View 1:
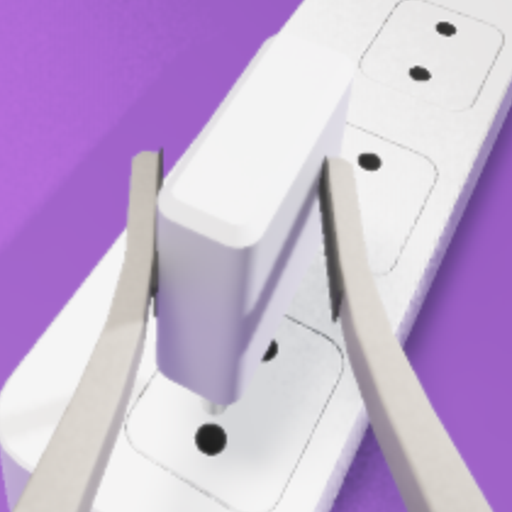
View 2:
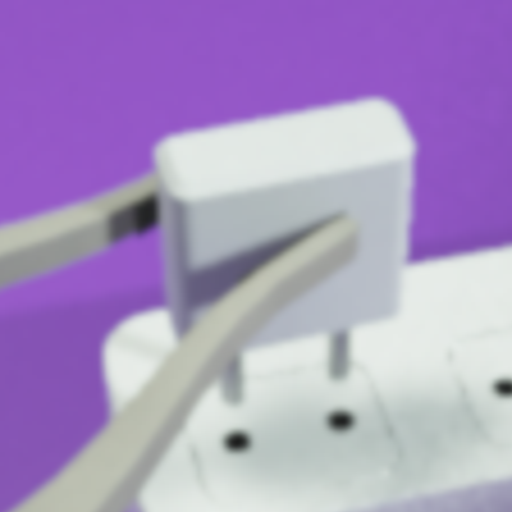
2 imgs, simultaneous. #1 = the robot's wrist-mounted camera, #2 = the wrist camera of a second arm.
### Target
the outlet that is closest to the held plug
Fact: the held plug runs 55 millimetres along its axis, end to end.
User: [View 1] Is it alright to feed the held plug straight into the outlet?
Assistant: No. Roll the held plug 2° clockwise, as seen from its top. Then push it straight in.
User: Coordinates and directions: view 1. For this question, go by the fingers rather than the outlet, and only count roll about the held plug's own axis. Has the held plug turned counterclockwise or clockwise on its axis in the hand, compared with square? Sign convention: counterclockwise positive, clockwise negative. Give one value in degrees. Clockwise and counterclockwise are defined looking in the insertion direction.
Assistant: -27
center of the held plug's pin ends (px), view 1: [240, 354]
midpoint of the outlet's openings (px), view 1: [237, 391]
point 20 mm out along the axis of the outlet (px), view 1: [244, 324]
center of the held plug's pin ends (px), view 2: [286, 386]
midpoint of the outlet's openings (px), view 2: [289, 430]
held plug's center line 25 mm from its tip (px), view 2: [285, 283]
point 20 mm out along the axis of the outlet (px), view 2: [288, 354]
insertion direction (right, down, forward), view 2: [-0.04, 0.71, 0.70]
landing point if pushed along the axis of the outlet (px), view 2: [286, 431]
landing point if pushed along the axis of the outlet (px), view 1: [236, 394]
